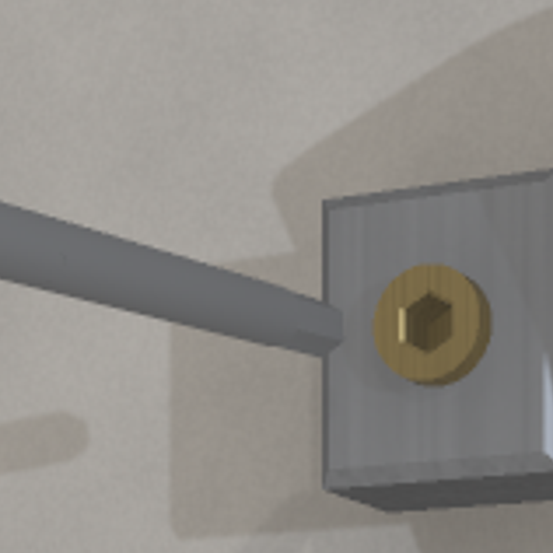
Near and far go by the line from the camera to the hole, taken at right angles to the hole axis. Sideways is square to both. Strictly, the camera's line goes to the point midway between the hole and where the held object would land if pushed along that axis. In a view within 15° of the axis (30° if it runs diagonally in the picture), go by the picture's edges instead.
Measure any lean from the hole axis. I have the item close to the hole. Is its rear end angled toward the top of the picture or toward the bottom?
Bottom

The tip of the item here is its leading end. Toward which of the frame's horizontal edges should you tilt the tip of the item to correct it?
Toward the bottom edge

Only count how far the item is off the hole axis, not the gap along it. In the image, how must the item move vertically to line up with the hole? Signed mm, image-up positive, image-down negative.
+5.0 mm

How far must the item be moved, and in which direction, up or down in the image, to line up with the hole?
5.0 mm up

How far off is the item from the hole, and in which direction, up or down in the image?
5.0 mm down

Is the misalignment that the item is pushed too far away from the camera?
Yes

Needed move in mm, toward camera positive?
5.8 mm
